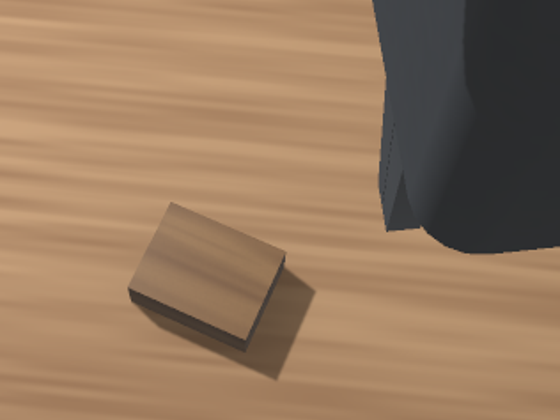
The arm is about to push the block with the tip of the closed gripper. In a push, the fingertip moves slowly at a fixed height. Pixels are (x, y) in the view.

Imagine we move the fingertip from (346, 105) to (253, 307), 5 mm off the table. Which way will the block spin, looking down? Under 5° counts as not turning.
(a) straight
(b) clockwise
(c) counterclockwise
b
